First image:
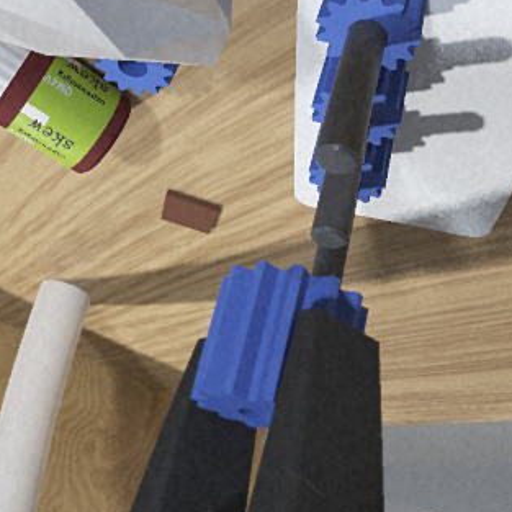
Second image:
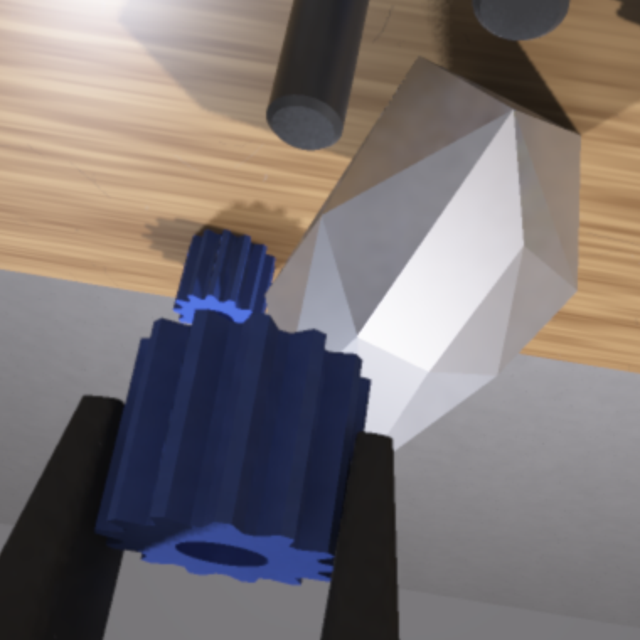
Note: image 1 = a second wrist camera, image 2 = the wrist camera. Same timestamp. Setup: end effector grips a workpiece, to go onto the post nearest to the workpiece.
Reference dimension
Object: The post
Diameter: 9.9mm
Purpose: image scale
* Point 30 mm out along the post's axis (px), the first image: (308,289)
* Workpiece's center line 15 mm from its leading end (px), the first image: (276,375)
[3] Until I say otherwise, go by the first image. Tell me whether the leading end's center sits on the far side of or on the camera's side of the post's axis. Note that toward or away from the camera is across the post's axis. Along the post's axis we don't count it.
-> Camera's side
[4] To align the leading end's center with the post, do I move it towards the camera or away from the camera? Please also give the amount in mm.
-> 1.2 mm away
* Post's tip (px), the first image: (336,162)
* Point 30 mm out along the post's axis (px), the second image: (256,338)
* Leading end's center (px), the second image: (257,367)
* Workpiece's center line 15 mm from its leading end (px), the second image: (234,489)
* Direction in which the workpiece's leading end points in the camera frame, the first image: [0.17, -0.93, 0.33]
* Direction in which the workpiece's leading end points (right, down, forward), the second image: [0.12, -0.93, 0.35]
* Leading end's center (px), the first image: (295,297)
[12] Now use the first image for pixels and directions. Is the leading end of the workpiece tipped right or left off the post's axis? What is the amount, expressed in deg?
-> 1.1 deg right
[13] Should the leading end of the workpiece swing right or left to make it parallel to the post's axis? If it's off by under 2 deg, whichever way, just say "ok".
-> ok
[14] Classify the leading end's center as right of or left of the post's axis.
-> Left
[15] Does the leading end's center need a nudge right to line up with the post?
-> Yes
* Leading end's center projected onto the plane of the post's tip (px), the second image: (306,141)
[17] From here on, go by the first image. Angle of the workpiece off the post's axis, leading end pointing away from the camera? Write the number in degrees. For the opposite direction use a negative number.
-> -1.3
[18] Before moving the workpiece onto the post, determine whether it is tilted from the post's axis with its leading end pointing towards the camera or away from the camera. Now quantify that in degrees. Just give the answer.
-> 1.3 deg towards
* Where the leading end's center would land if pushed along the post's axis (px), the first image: (327,157)
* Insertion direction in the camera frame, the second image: [0.15, -0.93, 0.35]
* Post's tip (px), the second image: (303,128)
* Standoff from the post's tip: 32.5 mm
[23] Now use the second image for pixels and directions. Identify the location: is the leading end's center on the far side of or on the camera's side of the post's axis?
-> Far side
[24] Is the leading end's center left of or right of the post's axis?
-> Right
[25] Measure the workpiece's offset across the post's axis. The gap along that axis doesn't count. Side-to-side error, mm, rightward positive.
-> 0.8 mm
